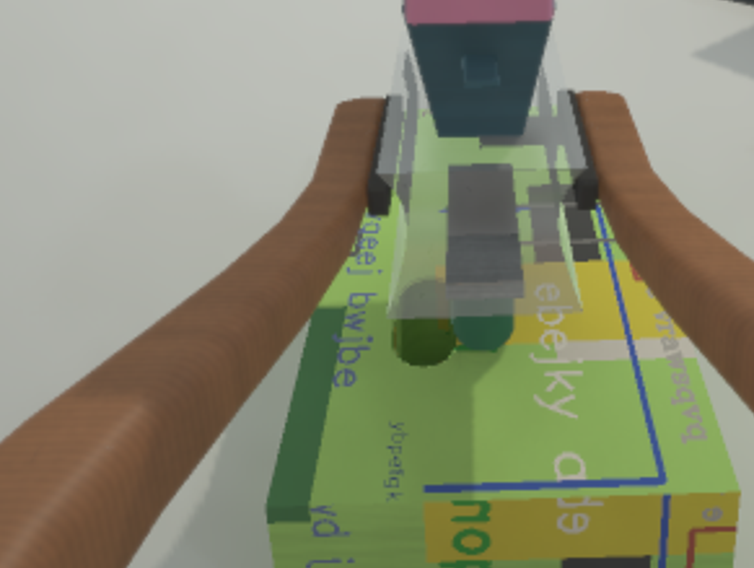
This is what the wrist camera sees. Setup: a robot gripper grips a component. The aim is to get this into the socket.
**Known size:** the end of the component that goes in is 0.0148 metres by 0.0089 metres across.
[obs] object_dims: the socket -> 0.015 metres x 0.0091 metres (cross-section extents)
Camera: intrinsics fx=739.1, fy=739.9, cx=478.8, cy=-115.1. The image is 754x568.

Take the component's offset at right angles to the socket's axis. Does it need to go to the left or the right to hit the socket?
left

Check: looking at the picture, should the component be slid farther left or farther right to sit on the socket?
Farther left
